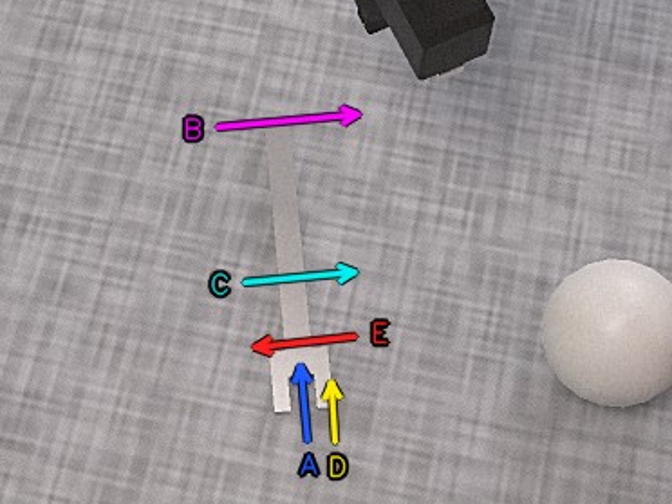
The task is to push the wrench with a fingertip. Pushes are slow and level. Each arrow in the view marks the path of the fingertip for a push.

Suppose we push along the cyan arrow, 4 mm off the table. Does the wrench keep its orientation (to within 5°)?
No
